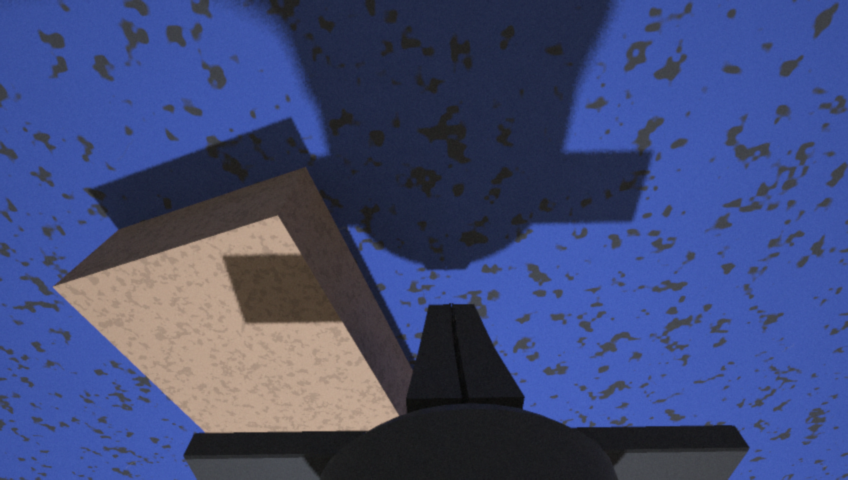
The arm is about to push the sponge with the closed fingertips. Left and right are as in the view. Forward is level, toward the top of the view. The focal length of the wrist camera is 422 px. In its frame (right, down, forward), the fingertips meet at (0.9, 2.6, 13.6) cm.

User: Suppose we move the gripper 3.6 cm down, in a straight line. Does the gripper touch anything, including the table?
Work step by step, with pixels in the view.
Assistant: Path of the gripper's tip: (450, 321) to (445, 256)
Height above the table: 2.3 cm to -1.3 cm
After 2.5 cm, a finger hits the table at (447, 292).
Answer: Yes.
